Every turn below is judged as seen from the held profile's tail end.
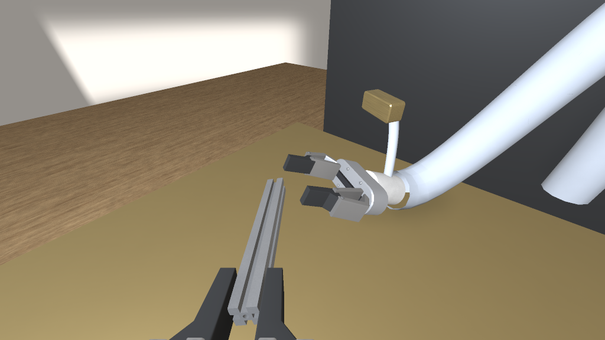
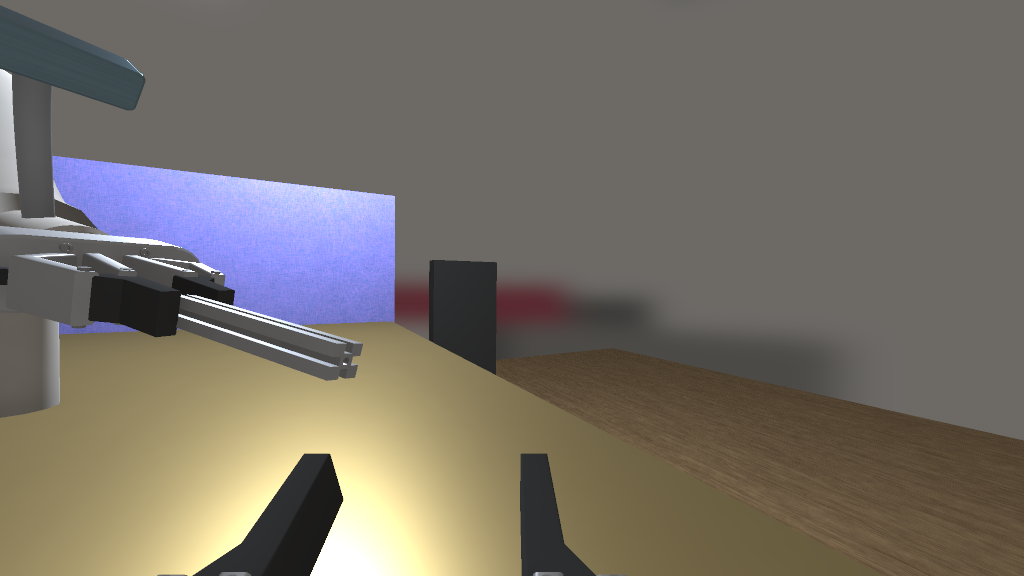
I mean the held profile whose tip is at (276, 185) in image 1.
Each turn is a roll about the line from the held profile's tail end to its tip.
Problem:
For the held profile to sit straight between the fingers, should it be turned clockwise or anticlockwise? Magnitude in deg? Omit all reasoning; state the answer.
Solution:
9° clockwise
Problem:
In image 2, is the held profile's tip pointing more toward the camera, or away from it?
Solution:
Toward
